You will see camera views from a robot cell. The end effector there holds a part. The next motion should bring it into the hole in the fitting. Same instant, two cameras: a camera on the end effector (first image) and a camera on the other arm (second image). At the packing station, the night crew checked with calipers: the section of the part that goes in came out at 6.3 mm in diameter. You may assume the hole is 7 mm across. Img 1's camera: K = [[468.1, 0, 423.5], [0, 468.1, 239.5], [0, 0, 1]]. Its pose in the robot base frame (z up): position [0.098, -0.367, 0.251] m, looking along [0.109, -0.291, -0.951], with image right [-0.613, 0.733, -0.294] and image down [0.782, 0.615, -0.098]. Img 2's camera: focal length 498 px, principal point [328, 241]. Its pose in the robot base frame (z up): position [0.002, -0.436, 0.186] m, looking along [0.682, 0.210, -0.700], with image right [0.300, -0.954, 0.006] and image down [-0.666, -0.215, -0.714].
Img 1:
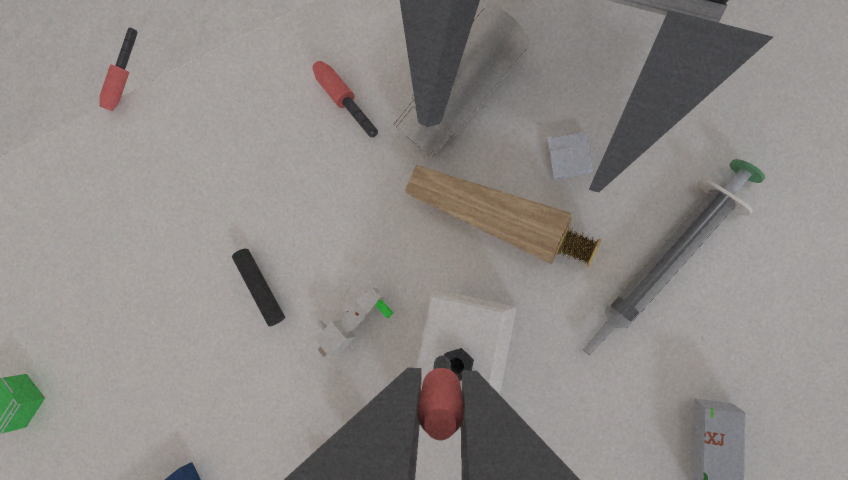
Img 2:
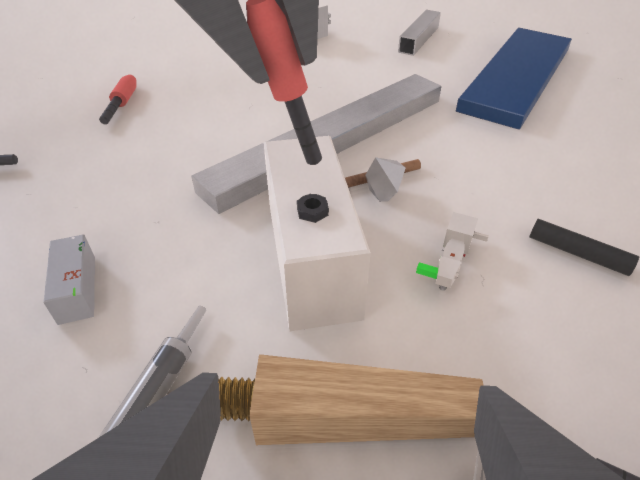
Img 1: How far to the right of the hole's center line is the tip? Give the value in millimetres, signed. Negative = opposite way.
0
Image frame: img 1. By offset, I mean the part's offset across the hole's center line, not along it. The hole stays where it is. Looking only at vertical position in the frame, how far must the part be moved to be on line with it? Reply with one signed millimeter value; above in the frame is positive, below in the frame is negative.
-5 mm
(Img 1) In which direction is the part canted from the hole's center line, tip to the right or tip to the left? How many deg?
14° left
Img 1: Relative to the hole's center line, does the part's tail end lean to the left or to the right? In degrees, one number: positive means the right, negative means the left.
14
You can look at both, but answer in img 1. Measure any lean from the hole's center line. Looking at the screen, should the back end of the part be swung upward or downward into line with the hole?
upward
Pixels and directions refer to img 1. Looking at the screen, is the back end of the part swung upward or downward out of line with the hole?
downward
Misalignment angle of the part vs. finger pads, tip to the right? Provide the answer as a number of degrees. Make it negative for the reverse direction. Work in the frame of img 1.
0
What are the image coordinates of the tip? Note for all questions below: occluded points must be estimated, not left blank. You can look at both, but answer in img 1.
[442, 363]
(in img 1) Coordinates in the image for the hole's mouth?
[456, 365]
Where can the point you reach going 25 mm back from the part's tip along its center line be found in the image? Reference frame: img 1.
[441, 382]
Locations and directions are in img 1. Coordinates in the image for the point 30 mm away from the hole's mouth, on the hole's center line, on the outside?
[437, 378]
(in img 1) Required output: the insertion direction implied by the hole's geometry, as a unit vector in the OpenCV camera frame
[0.29, 0.10, 0.95]
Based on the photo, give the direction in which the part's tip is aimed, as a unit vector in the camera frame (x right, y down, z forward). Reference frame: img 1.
[0.05, 0.01, 1.00]
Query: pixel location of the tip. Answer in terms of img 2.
[314, 161]
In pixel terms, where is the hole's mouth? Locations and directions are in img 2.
[312, 203]
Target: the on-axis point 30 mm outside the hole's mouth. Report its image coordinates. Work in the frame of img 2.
[311, 143]
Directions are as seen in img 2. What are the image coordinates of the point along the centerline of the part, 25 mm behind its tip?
[295, 104]
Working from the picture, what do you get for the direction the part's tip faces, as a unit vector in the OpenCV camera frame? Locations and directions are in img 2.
[0.26, 0.68, 0.68]
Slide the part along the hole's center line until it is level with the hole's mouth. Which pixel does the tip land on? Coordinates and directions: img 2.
[315, 210]
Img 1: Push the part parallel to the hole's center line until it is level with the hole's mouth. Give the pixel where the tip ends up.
[456, 354]
